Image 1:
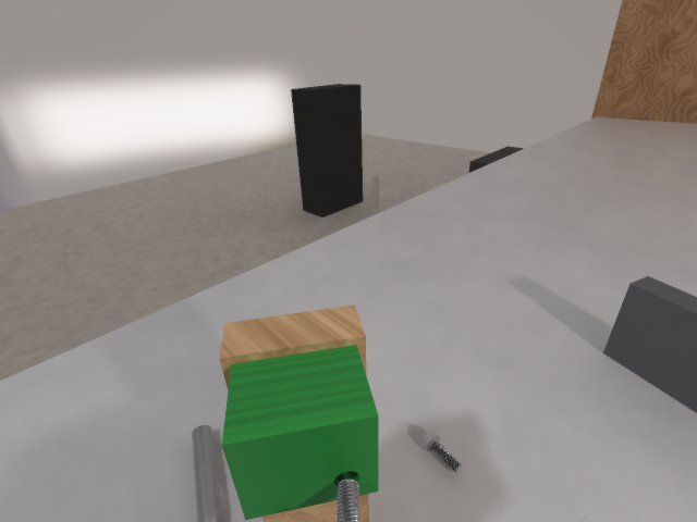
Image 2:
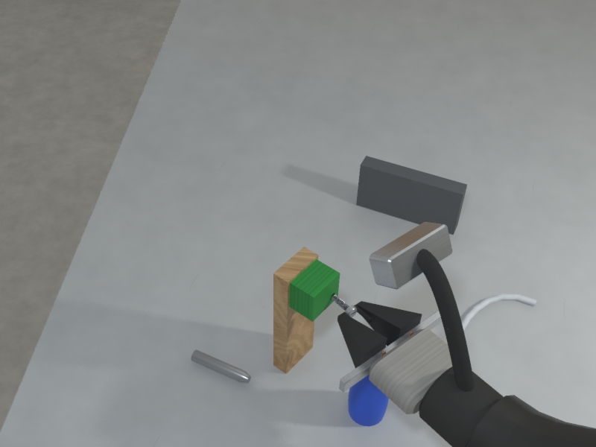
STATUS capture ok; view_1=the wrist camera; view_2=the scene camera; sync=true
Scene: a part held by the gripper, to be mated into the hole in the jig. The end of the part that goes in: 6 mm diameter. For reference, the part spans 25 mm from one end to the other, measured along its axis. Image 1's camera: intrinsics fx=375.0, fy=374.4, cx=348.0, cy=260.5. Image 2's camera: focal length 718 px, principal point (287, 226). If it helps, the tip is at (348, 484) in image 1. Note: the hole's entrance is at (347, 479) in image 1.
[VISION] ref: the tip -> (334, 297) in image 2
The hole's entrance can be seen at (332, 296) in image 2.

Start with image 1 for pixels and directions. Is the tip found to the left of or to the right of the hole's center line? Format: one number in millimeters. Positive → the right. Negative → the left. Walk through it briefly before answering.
Tip at (348, 484), hole at (347, 479)
Gap along the axis ≈ 1.6 mm
Pushed straight in, it lands at (347, 479)
Its miss has a component of 0.4 px to the right
Scale that way ≈ 3.6 px/mm
Offset = 0.4 / 3.6 = 0.1 mm
Final answer: +0.1
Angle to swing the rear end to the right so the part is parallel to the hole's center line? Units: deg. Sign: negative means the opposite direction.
+11
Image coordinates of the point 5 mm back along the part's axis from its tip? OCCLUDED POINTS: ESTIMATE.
(348, 503)
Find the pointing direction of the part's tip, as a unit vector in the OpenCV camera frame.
[0.00, -0.48, 0.88]
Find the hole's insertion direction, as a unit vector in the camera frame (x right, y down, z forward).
[-0.18, -0.47, 0.86]
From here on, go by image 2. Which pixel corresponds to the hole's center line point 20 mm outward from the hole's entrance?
(350, 307)
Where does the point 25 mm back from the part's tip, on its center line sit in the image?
(352, 313)
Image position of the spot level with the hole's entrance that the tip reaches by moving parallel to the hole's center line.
(332, 296)
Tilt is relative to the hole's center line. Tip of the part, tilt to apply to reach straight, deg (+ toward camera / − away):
6°
